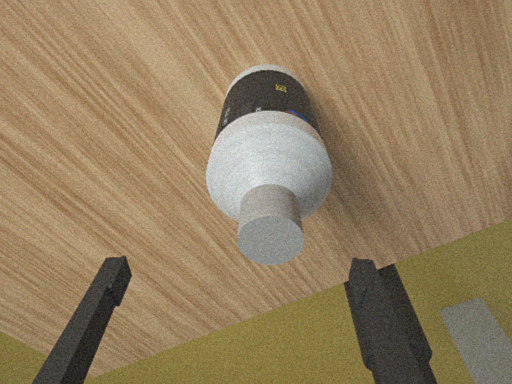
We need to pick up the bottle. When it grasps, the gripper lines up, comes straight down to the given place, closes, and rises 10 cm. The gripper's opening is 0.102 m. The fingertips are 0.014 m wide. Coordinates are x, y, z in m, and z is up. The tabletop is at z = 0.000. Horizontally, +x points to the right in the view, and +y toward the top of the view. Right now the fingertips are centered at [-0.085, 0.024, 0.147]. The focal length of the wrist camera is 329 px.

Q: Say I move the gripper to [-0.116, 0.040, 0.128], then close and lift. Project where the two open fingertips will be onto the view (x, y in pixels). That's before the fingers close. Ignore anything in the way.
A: [71, 211] and [282, 213]

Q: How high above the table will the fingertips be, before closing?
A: 0.128 m

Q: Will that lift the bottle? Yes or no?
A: No

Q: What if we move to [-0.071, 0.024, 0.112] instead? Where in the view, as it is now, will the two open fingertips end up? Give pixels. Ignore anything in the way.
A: [175, 216] and [361, 217]

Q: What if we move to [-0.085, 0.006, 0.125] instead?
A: [150, 257] and [335, 259]

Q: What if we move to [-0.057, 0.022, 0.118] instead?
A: [200, 228] and [390, 230]

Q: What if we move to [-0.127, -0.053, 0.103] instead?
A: [116, 291] and [259, 293]

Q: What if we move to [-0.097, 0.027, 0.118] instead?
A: [124, 219] and [316, 220]

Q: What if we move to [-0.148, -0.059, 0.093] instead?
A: [94, 285] and [230, 286]

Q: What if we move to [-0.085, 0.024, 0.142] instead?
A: [133, 256] and [347, 258]
